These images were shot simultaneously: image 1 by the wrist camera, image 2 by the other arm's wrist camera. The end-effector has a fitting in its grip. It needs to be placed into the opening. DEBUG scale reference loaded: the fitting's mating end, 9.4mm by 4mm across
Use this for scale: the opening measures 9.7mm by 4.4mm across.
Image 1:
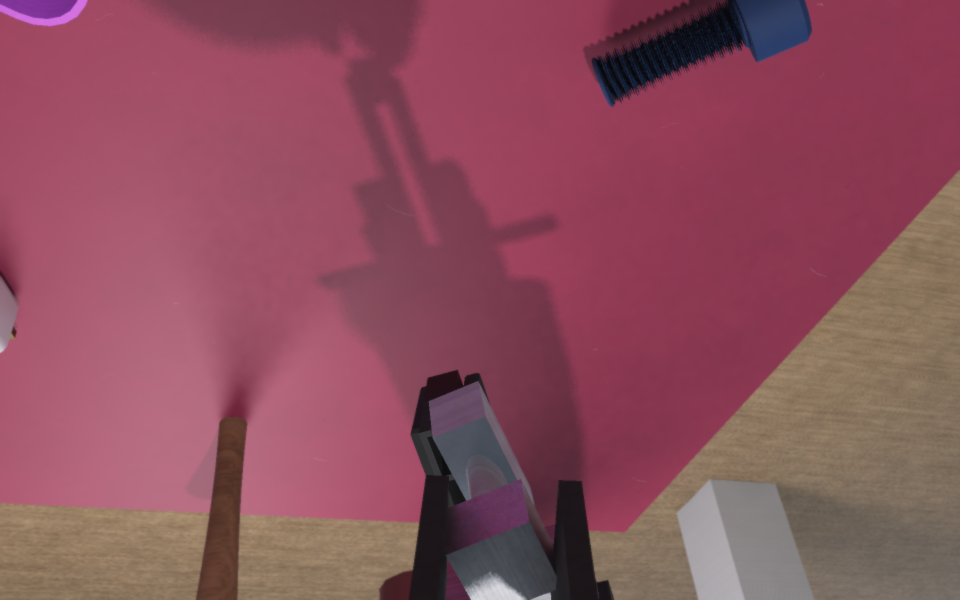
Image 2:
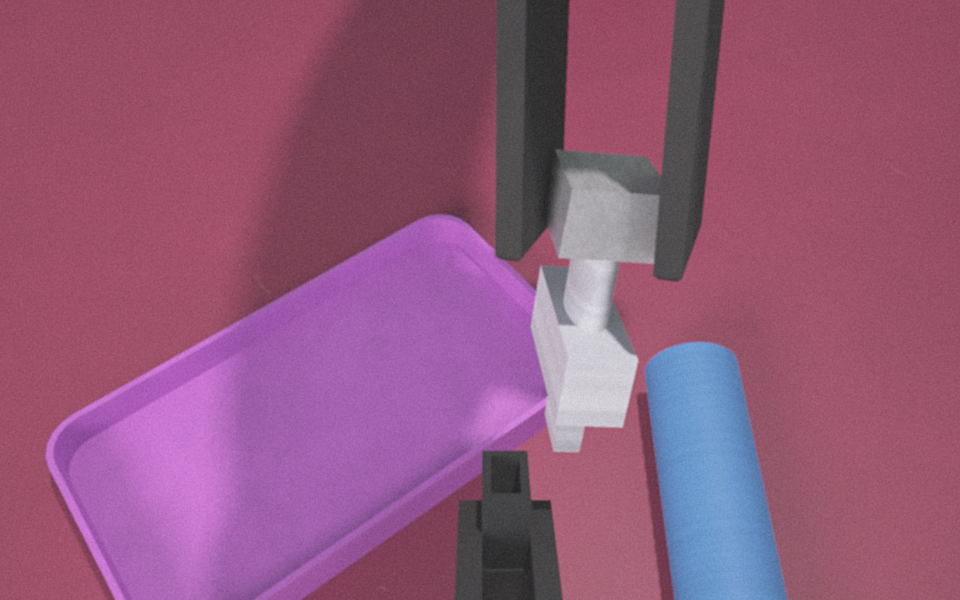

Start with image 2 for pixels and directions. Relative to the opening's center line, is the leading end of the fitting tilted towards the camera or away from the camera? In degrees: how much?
Away, 5°

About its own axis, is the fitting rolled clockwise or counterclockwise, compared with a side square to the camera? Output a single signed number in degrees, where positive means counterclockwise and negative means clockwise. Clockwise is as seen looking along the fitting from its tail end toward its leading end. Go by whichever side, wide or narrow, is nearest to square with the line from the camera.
16

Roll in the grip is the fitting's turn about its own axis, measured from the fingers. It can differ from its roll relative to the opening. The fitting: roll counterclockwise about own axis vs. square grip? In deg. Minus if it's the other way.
24

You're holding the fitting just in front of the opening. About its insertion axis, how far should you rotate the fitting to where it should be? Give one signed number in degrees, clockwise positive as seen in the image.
+5°

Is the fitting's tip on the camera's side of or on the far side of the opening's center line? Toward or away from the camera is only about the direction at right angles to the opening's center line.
Far side

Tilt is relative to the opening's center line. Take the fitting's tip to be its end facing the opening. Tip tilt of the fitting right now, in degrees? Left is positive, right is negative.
+7°

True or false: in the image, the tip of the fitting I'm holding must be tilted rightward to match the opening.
True
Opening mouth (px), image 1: (444,454)
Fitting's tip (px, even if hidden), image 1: (474,411)
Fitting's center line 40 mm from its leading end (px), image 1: (501,551)
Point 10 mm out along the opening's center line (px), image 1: (441,483)
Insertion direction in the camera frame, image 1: [0.02, -0.39, 0.92]
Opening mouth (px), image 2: (505,473)
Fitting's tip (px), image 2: (561,433)
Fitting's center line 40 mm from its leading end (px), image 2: (606,201)
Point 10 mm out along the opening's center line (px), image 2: (506,416)
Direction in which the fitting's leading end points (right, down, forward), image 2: [-0.11, 0.87, 0.48]
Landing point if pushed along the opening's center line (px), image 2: (561,441)
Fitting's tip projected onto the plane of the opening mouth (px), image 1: (474,407)

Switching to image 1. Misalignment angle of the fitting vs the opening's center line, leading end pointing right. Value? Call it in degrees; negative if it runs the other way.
-8

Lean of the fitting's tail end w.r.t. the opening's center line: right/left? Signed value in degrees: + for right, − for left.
8
